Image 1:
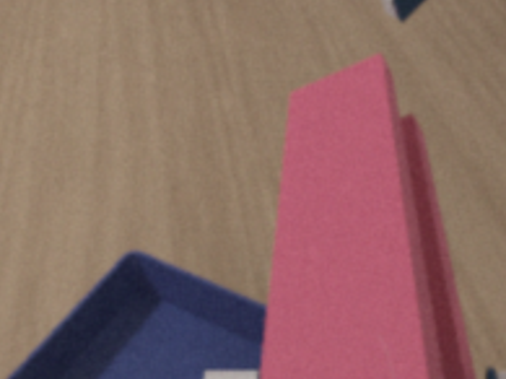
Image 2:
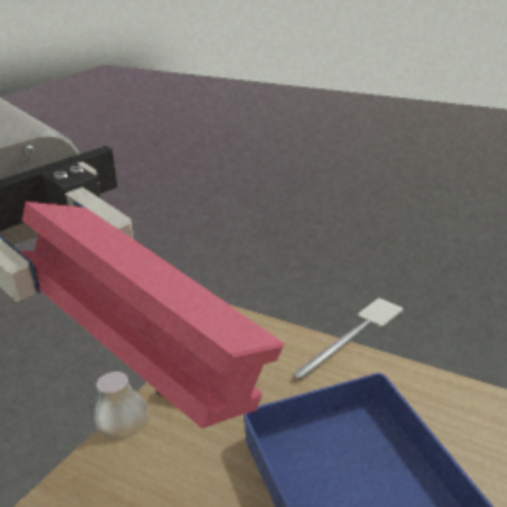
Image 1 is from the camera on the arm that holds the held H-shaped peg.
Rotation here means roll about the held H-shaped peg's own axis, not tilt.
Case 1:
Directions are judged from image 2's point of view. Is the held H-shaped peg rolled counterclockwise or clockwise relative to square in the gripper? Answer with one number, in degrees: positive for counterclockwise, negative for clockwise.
-25
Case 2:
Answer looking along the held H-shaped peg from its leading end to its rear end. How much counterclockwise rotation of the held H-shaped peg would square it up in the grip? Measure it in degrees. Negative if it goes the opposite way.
25
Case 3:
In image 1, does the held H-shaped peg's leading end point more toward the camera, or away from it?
away
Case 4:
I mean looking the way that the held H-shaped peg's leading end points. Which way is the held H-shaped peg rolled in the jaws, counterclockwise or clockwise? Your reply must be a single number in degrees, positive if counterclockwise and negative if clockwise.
25
